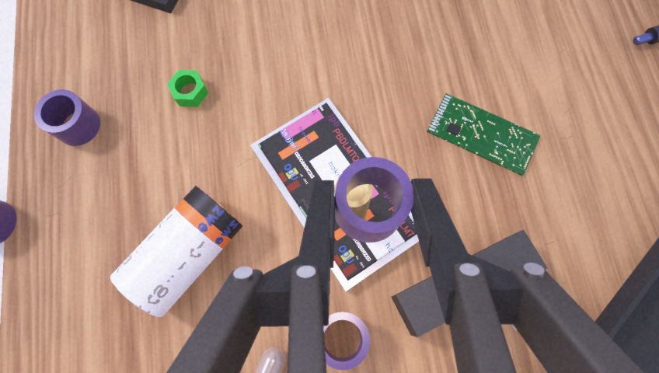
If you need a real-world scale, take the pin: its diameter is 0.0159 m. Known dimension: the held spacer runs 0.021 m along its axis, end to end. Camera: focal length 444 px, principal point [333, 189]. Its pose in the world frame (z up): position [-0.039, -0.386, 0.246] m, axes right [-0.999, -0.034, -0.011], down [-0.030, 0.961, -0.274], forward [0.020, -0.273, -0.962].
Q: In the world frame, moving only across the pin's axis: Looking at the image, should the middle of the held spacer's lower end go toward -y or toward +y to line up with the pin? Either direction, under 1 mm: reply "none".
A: -y
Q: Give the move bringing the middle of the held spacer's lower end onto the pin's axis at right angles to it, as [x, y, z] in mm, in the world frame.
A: [5.4, -11.6, 0.0]
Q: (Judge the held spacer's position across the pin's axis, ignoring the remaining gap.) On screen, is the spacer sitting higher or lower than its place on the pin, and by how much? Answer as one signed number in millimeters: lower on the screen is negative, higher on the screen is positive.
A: -12 mm
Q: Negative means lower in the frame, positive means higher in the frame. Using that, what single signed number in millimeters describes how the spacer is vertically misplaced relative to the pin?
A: -12 mm
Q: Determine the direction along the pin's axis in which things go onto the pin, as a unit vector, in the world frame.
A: [0.00, 0.00, -1.00]
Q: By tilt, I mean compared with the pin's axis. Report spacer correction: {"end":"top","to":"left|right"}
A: {"end":"top","to":"left"}
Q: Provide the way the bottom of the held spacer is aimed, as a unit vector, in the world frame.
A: [0.04, 0.00, -1.00]
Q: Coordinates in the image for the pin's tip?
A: [353, 187]
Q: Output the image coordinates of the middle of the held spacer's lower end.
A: [368, 208]
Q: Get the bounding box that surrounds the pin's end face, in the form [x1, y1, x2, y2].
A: [339, 173, 368, 201]
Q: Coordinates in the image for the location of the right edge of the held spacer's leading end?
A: [402, 208]
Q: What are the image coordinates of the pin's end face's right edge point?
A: [368, 187]
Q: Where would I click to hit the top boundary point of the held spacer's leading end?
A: [367, 175]
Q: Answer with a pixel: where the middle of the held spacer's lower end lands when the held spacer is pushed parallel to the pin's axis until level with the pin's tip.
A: [366, 215]
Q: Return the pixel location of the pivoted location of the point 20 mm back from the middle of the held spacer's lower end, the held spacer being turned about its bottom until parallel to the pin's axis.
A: [372, 194]
